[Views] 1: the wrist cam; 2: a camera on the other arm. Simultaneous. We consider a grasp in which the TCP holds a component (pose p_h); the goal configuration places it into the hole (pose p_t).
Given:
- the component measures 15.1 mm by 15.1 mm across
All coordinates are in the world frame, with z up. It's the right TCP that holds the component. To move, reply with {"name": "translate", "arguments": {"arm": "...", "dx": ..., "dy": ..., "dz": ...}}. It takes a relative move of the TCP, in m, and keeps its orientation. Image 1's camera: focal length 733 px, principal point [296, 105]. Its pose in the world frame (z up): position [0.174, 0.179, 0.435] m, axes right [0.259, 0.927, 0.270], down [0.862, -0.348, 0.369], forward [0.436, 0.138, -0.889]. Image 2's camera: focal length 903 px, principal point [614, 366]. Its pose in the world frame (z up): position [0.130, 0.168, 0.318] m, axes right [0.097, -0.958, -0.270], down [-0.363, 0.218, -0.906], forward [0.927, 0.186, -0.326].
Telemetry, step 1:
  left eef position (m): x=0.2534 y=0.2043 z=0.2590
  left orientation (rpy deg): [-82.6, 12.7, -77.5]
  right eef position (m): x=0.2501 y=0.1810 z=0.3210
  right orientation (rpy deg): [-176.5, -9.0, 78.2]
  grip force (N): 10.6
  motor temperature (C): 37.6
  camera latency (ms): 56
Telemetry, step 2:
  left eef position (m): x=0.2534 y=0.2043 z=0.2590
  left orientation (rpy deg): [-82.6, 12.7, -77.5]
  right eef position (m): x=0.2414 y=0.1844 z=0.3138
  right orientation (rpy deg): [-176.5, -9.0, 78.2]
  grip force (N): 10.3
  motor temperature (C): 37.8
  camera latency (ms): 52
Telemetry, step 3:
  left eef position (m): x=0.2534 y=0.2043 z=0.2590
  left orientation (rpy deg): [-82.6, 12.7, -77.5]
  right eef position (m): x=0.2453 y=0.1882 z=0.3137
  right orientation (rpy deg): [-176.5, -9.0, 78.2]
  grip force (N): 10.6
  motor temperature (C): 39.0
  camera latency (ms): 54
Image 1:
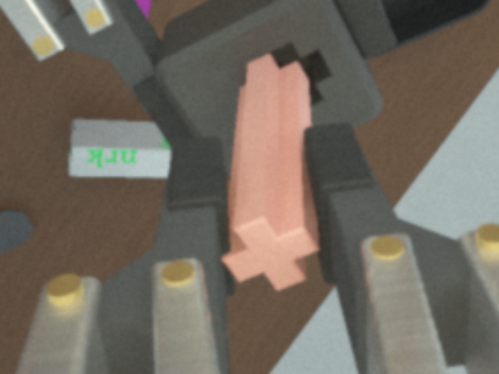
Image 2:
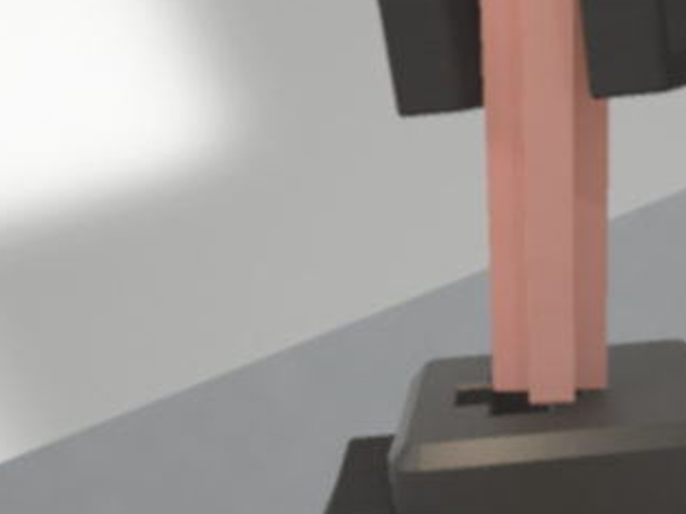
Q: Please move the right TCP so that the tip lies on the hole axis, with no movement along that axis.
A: {"name": "translate", "arguments": {"arm": "right", "dx": 0.0010, "dy": 0.0043, "dz": 0.0009}}
